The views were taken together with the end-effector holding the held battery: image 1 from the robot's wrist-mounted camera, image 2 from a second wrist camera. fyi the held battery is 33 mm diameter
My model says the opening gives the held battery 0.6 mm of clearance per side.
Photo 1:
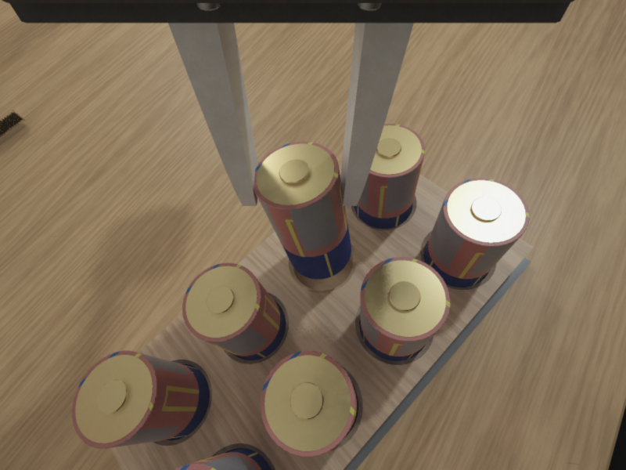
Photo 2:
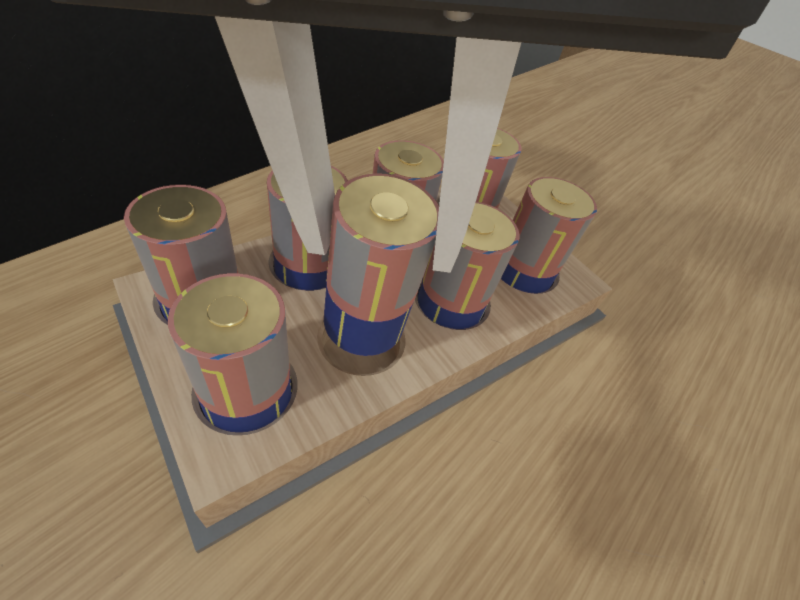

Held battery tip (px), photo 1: (320, 250)
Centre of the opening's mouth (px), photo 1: (322, 260)
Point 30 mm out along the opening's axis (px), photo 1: (315, 234)
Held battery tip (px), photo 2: (364, 321)
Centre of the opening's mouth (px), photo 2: (362, 337)
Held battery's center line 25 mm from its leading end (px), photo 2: (372, 283)
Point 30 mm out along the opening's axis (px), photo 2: (368, 291)
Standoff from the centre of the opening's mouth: 11.7 mm
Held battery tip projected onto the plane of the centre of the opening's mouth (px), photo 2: (361, 337)
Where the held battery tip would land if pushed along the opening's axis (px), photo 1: (322, 259)
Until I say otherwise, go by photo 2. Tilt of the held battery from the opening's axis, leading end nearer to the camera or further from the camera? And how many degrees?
4° further
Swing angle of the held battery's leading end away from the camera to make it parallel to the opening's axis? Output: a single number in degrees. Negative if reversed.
-4
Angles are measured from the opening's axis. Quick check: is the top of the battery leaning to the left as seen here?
No.
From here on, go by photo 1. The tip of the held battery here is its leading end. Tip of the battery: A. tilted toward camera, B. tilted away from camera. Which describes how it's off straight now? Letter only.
A
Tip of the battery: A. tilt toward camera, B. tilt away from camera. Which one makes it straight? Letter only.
B
